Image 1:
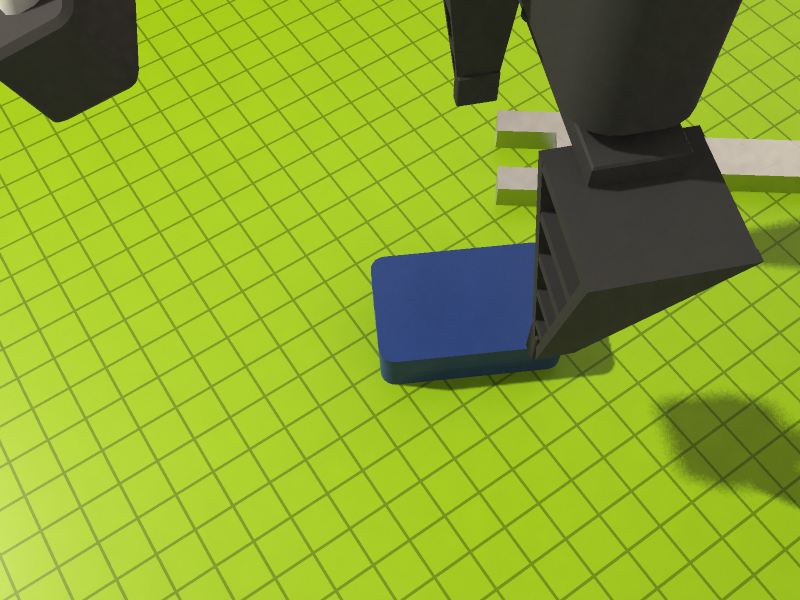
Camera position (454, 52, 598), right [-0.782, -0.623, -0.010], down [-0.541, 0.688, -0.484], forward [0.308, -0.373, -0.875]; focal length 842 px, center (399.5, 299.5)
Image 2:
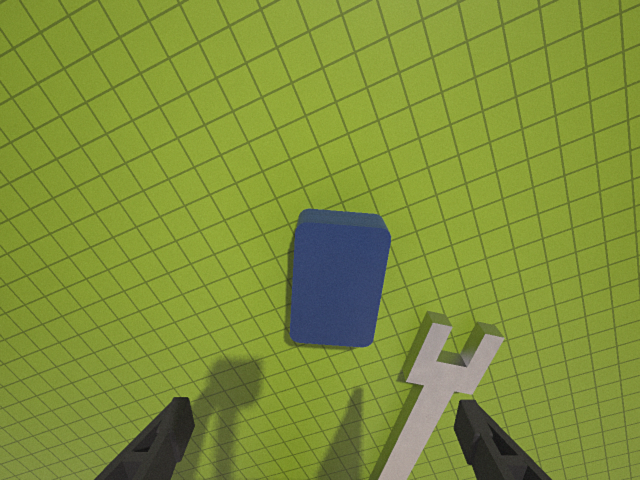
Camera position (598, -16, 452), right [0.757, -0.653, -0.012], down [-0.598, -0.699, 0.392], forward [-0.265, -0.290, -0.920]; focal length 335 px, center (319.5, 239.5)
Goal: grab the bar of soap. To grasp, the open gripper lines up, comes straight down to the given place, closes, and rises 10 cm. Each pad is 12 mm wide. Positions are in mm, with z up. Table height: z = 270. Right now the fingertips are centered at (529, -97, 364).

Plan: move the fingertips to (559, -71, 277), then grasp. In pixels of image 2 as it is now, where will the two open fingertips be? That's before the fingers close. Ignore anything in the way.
(247, 227) and (420, 227)

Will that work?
Yes.
